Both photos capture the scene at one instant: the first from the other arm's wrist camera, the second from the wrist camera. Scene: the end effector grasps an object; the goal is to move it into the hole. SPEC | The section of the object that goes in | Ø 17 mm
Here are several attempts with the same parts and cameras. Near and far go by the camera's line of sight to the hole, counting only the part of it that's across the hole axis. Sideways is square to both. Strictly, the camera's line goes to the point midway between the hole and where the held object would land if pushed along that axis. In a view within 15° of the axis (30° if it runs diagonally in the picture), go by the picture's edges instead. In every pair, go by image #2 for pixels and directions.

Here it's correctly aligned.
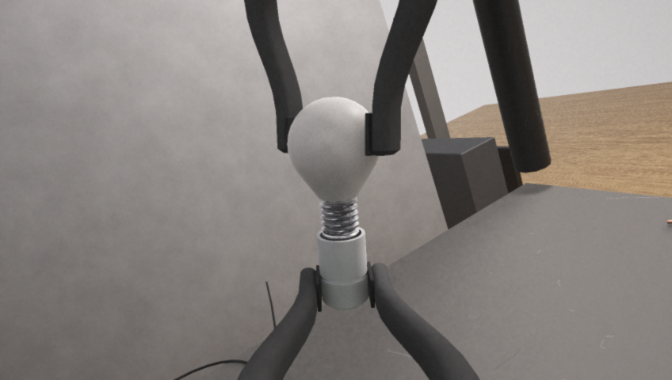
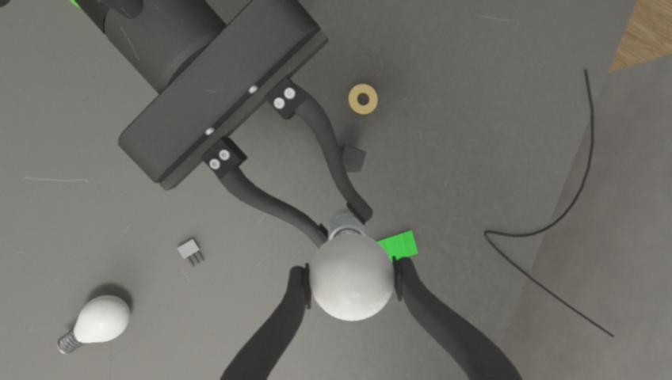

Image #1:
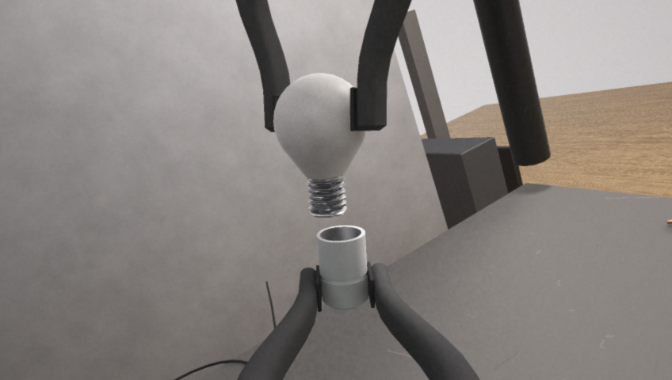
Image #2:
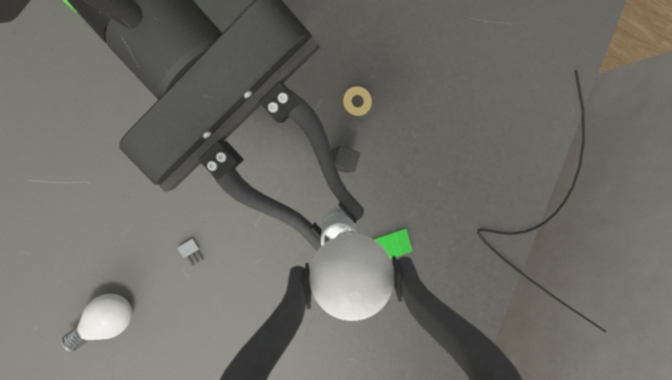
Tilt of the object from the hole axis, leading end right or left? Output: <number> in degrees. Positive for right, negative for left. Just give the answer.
0

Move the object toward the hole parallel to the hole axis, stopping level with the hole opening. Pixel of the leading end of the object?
[347, 237]

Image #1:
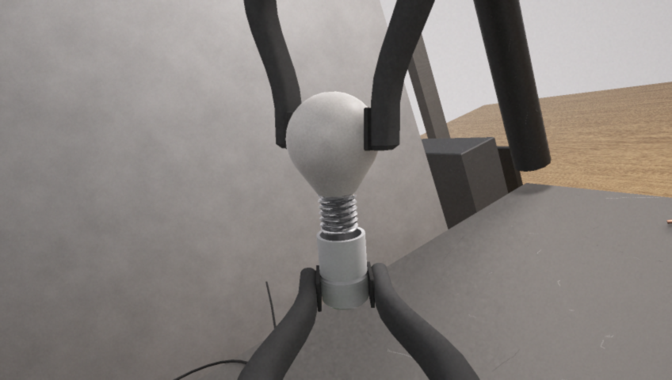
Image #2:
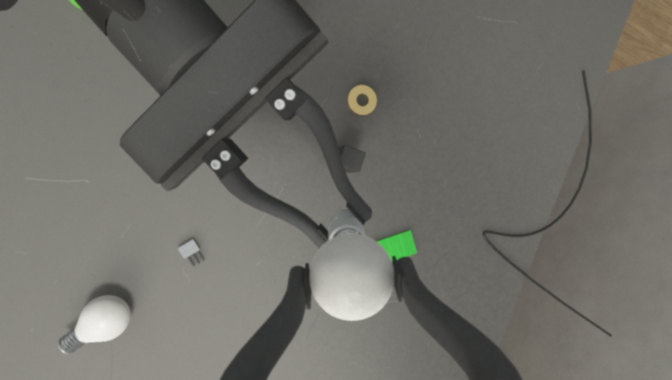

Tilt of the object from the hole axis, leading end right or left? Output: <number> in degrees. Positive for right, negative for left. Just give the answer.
0

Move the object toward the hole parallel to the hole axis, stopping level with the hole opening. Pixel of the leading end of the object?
[347, 242]

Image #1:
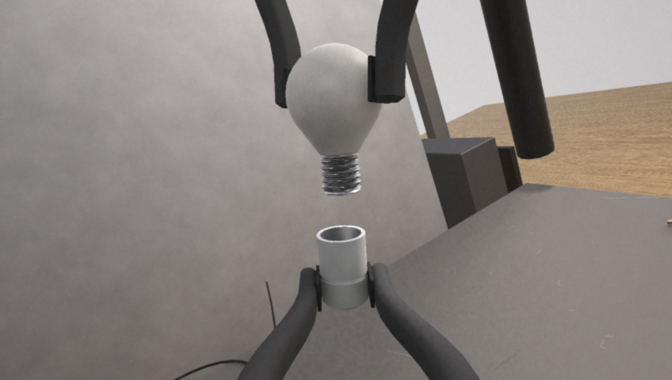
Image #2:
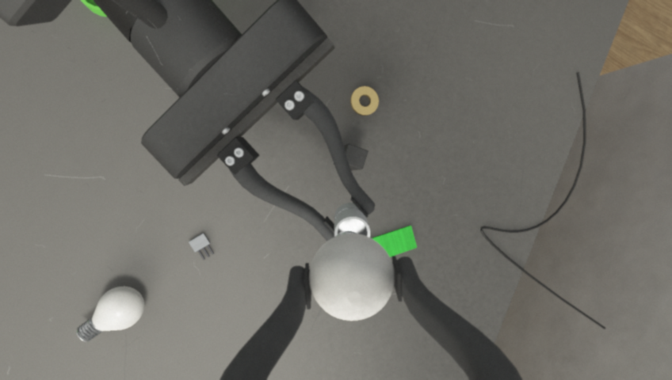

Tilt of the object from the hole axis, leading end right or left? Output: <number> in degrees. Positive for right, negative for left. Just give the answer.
0

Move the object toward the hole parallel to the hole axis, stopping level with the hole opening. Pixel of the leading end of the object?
[346, 231]

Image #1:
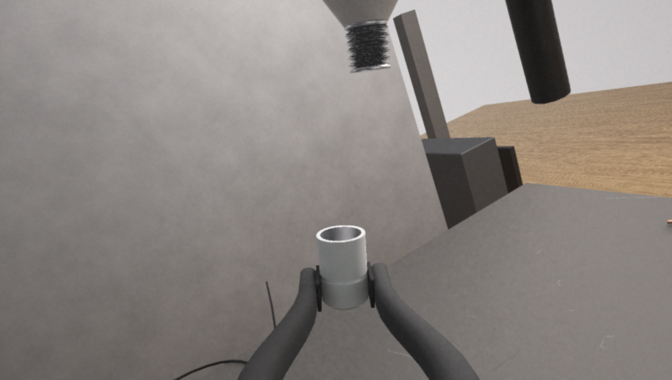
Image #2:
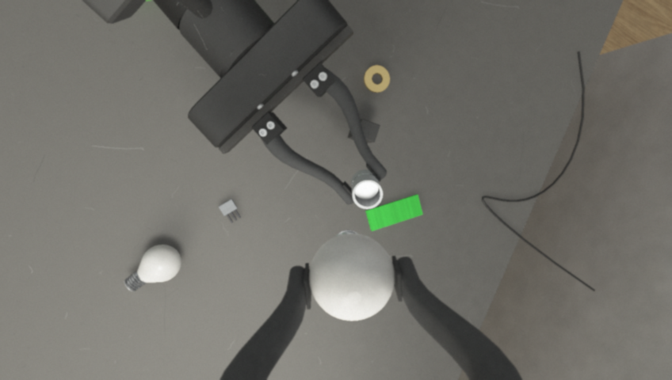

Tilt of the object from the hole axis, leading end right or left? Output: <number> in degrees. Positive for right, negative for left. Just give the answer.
-2

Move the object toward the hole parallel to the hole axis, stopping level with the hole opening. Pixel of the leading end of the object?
[345, 203]

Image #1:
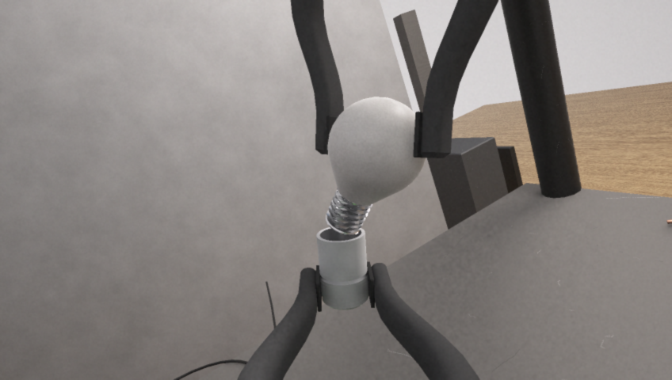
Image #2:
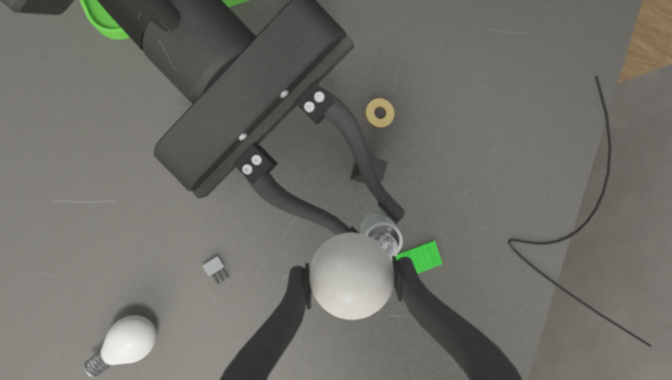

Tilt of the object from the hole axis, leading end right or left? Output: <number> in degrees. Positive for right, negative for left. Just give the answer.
28

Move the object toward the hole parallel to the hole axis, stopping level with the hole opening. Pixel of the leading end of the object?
[383, 244]
